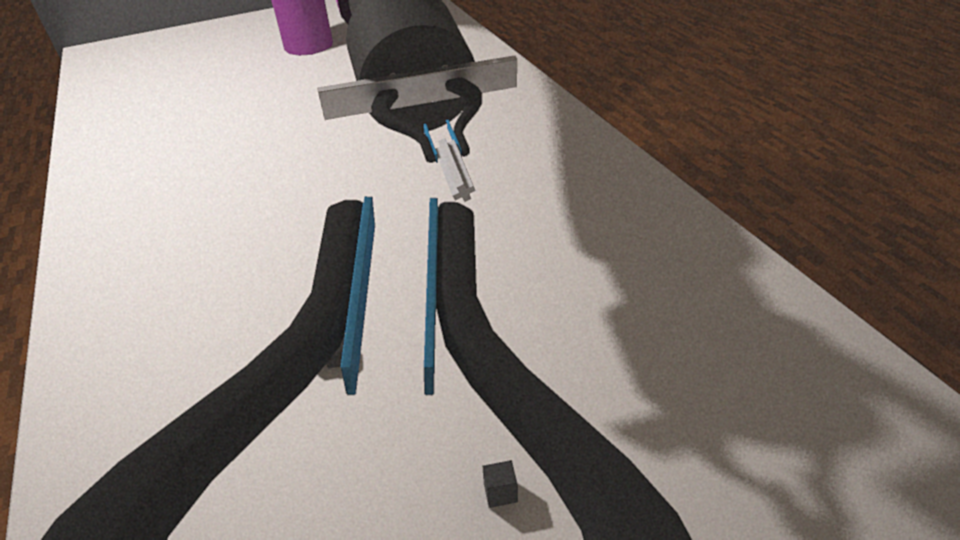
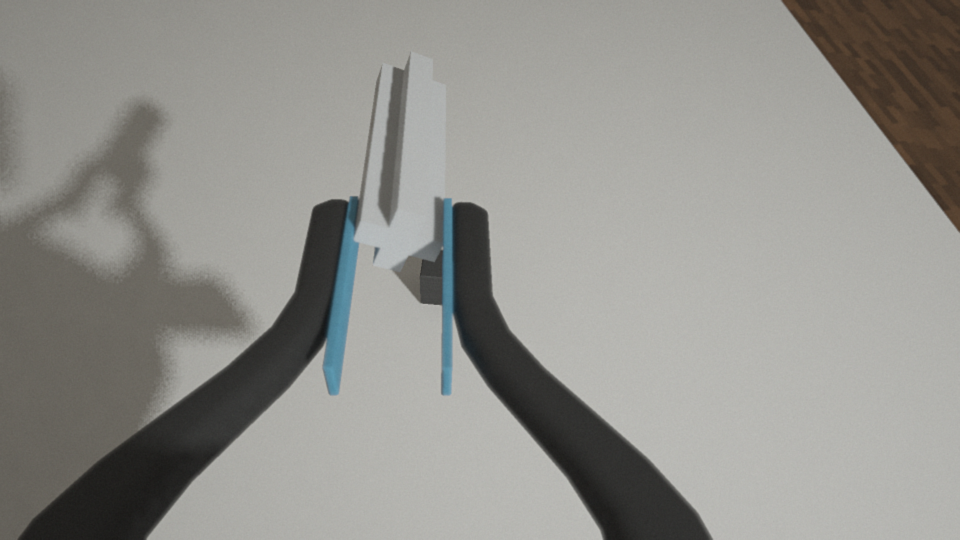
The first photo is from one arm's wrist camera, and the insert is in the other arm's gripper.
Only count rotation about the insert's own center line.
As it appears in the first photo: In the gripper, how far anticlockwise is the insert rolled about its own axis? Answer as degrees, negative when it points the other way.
20
